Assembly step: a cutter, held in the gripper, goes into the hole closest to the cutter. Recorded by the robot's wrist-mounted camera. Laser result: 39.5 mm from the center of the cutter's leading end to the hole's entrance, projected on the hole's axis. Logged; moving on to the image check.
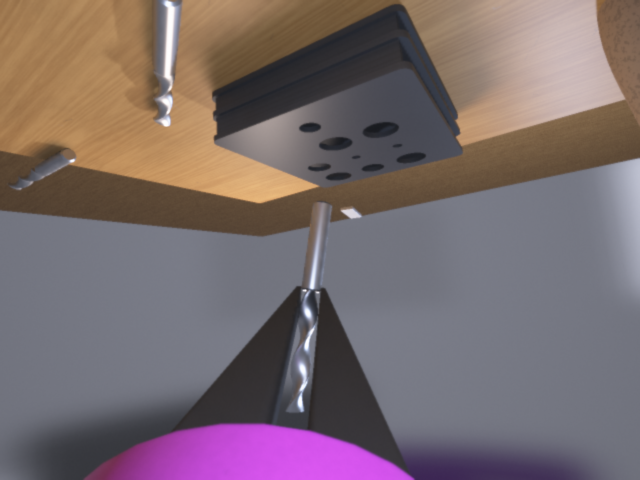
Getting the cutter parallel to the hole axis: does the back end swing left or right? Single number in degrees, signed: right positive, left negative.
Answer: 12
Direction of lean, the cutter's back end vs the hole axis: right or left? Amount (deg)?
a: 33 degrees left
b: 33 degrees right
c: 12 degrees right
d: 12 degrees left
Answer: d
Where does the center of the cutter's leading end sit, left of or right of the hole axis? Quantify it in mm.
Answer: 3 mm right
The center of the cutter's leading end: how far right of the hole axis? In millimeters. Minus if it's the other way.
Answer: 3
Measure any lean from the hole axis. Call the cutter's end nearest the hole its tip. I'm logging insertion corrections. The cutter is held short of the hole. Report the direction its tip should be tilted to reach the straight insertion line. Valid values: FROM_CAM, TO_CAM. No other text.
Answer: TO_CAM
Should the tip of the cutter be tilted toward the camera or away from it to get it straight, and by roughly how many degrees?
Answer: Toward the camera, 4°
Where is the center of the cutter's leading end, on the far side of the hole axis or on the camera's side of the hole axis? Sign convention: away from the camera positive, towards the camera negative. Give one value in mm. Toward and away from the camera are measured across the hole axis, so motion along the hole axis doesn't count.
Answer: 5
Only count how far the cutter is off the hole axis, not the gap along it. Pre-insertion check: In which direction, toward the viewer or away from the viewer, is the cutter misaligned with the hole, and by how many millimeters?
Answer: Away from the viewer, 5 mm
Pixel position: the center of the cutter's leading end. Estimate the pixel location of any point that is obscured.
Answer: x=322, y=203
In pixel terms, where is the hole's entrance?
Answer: x=310, y=127
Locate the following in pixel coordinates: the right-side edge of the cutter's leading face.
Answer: x=330, y=204
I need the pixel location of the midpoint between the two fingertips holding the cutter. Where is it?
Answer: x=310, y=298
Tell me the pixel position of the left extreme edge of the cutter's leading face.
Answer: x=315, y=202
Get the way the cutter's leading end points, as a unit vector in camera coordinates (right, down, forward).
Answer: [0.13, -0.97, 0.19]
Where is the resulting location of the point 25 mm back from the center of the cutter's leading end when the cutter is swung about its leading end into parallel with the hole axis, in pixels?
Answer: x=326, y=251
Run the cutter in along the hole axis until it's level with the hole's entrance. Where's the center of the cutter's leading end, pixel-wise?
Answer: x=316, y=131
